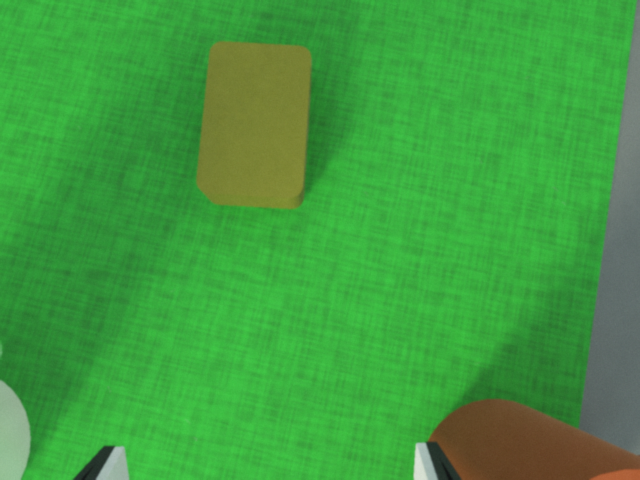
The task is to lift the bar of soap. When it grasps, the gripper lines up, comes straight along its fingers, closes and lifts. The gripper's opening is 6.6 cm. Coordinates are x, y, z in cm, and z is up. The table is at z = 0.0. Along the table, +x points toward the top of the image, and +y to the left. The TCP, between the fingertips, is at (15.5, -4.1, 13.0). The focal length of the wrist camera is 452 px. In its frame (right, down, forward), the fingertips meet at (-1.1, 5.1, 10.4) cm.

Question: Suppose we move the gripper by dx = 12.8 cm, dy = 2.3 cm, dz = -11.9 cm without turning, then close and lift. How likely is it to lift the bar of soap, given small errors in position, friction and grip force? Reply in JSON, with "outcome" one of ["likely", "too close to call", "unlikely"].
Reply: {"outcome": "likely"}
